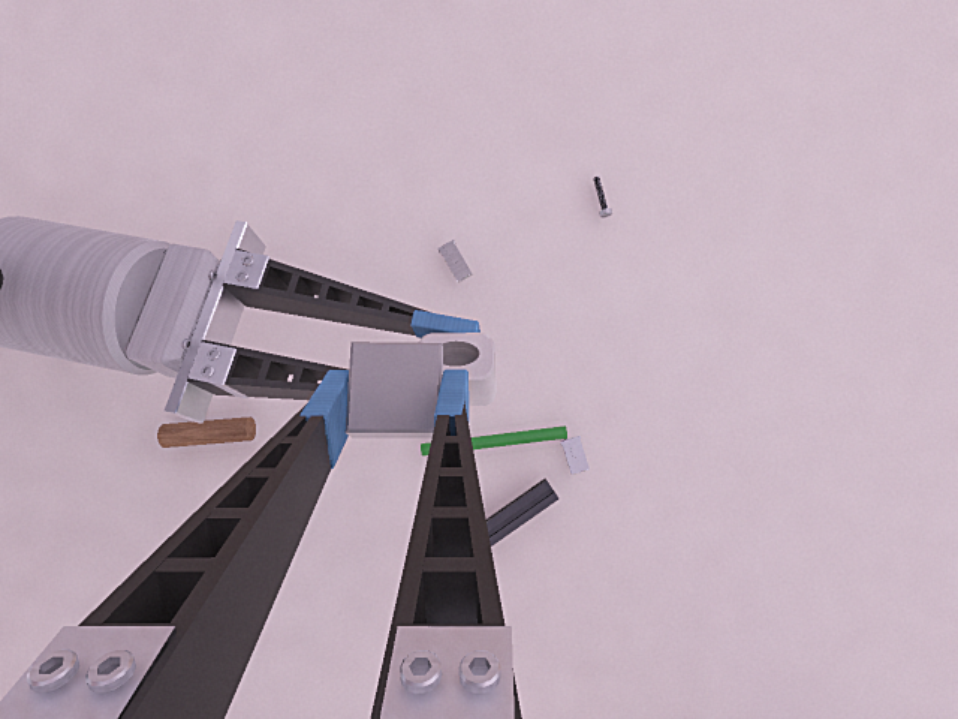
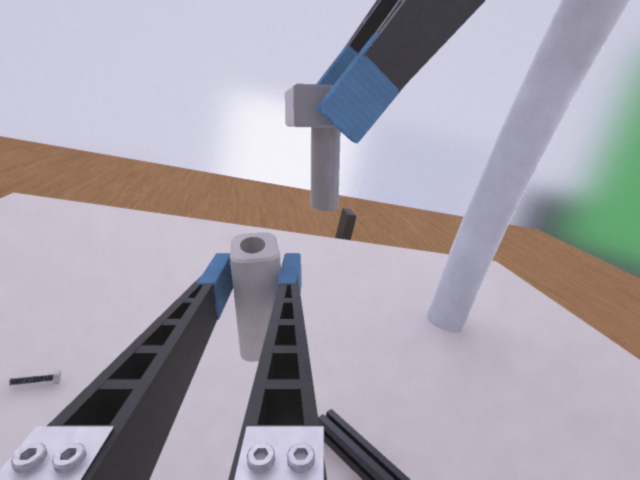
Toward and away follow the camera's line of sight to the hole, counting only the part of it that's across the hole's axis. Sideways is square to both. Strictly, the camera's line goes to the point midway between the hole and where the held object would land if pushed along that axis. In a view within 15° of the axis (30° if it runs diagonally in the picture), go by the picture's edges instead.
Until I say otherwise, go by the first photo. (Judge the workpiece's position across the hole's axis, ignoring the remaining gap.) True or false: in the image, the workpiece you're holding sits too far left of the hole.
True

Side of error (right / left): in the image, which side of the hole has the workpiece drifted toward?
Left

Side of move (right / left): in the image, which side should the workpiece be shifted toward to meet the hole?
Right

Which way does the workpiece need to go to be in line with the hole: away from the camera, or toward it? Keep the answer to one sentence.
It needs to go away from the camera.

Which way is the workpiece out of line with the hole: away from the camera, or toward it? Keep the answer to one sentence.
It is out of line toward the camera.

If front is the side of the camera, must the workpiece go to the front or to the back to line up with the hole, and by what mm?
To the back, 20.7 mm.

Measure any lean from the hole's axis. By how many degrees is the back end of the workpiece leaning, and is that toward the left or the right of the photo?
3°, toward the right.

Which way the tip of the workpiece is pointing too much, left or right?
It points too much to the left.

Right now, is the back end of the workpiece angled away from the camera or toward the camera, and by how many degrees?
Toward the camera, 4 degrees
